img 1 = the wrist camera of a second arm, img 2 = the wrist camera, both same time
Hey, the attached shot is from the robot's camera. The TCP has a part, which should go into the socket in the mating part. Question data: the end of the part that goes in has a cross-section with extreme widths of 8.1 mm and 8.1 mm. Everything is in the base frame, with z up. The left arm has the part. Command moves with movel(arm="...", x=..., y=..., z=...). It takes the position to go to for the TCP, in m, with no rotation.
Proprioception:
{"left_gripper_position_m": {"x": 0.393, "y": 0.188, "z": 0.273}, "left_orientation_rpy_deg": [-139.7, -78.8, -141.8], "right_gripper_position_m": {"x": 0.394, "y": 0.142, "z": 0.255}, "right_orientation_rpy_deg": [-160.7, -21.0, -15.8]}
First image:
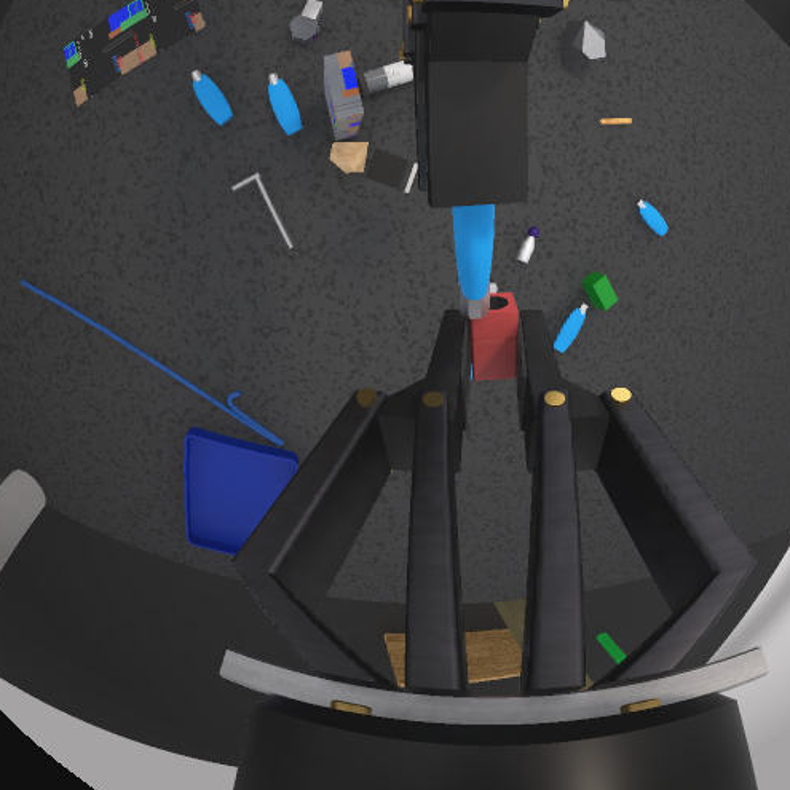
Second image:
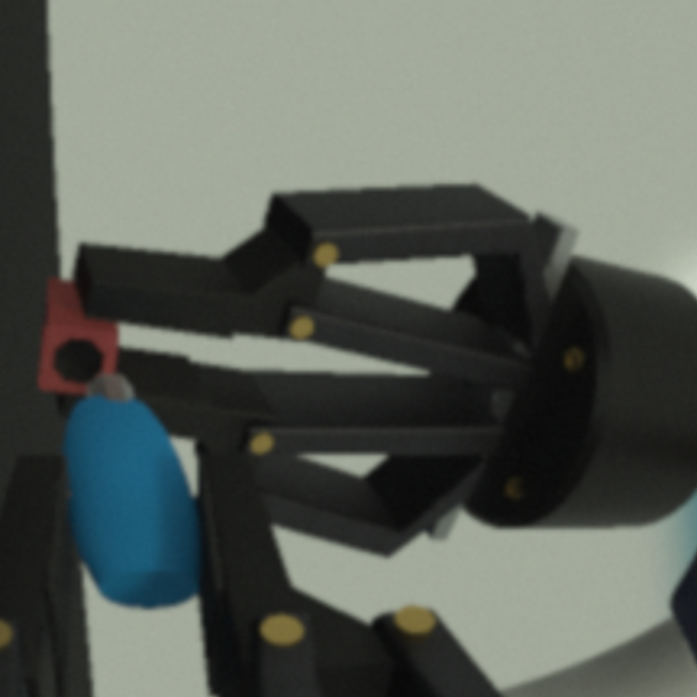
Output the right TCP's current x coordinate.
0.394 m
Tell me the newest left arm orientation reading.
[-139.7, -78.8, -141.8]
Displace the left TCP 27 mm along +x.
movel(arm="left", x=0.420, y=0.188, z=0.273)
